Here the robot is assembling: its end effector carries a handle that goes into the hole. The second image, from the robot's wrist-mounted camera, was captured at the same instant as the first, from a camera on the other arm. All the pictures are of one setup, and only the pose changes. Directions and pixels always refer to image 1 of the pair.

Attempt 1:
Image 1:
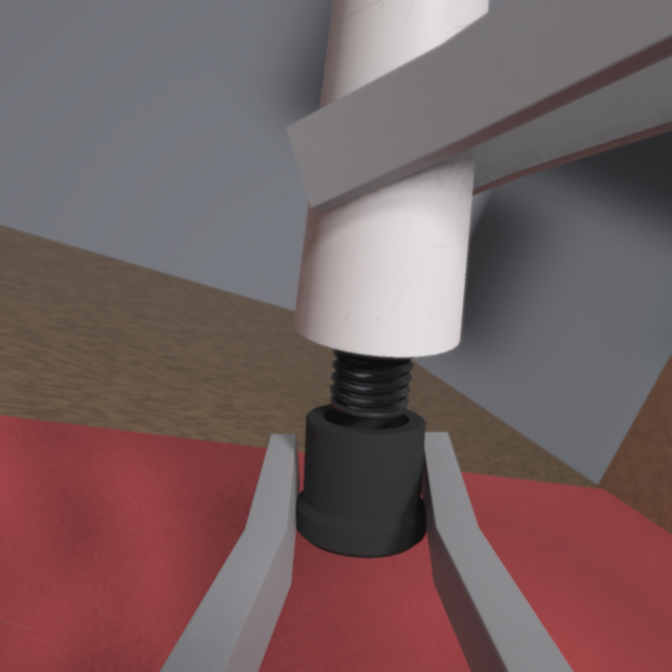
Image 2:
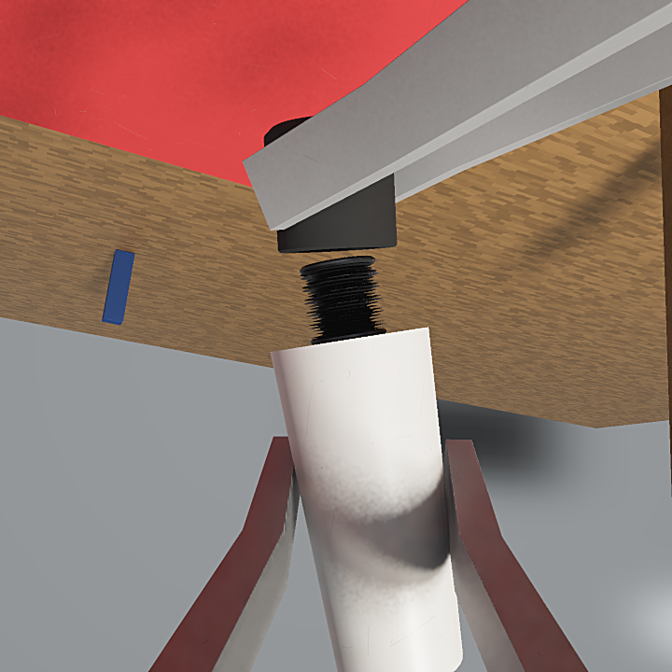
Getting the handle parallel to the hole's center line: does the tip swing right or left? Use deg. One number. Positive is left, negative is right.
-3
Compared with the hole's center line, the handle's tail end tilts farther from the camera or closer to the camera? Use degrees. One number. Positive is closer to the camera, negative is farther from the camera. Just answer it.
8
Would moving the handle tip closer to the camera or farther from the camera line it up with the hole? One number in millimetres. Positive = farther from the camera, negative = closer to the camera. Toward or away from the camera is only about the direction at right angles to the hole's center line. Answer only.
0
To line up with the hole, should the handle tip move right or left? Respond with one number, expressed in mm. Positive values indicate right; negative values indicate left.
0

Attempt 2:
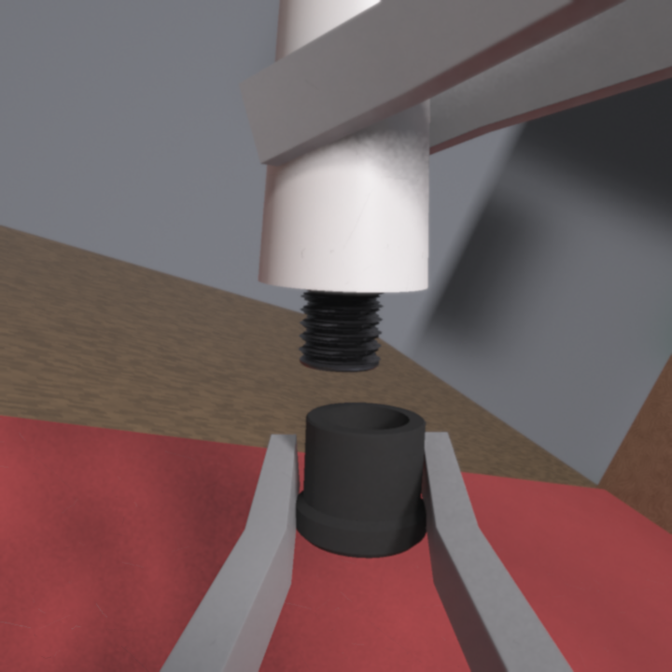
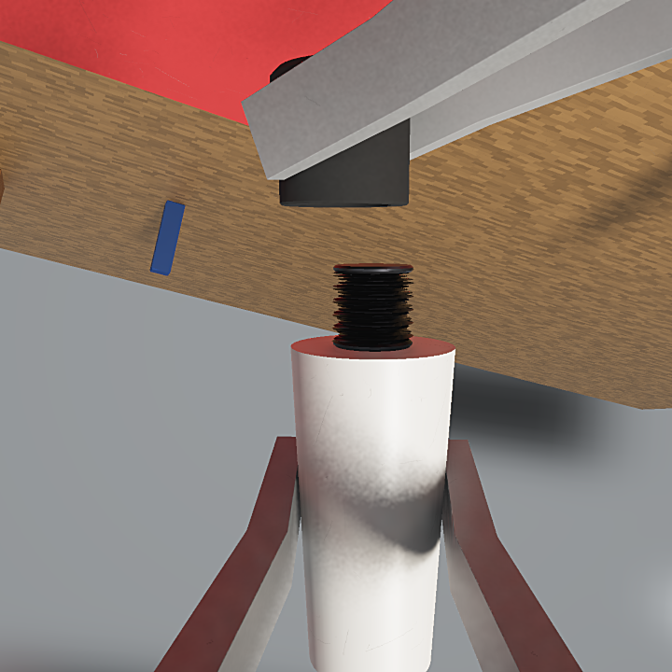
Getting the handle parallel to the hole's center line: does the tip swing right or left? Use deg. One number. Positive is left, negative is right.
0
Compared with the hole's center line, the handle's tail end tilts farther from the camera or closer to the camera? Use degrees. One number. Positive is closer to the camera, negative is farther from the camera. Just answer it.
0
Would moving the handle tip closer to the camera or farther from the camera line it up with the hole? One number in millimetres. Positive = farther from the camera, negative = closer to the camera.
3
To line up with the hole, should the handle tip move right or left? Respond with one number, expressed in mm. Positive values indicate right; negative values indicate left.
6
